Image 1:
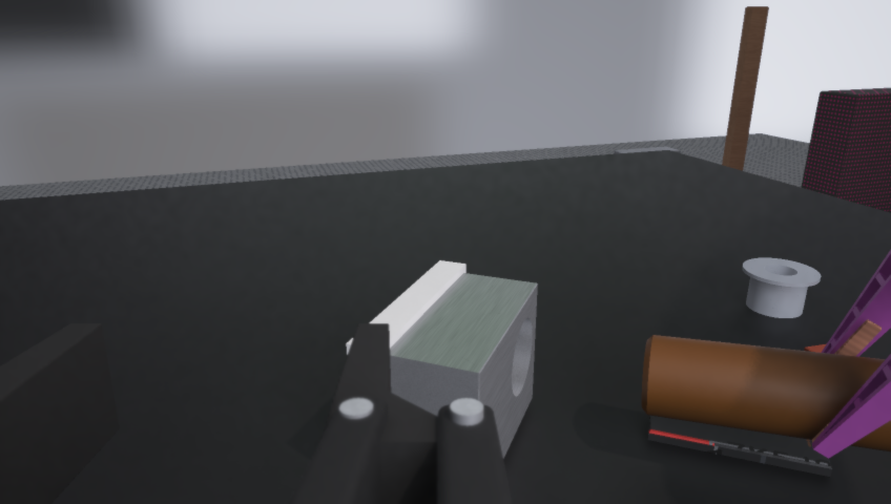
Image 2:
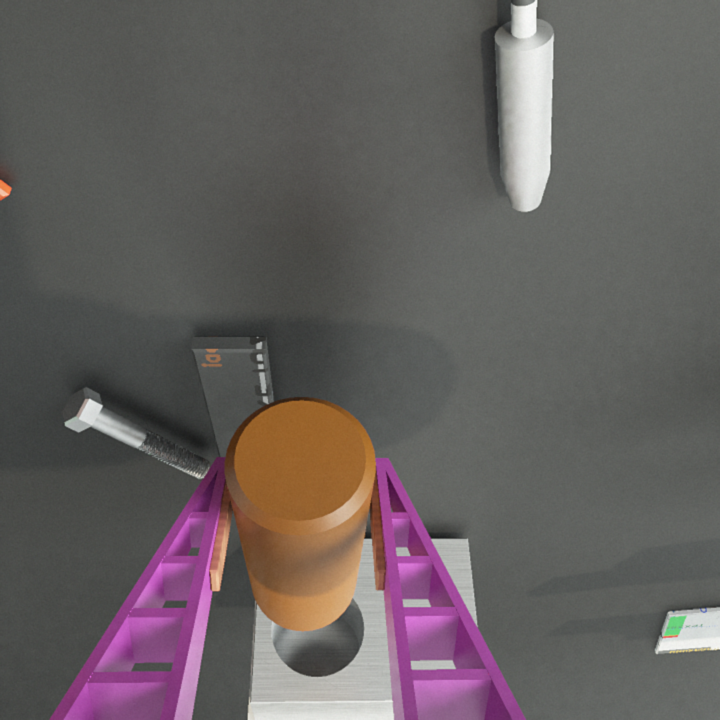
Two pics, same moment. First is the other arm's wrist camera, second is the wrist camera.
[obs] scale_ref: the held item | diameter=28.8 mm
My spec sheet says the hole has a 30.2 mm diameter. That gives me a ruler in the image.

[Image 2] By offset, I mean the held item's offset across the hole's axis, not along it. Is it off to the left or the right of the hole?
left

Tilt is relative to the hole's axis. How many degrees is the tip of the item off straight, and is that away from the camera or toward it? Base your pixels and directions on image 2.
4°, away from the camera

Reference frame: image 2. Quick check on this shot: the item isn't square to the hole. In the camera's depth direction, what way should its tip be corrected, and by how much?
Toward the camera, 4°
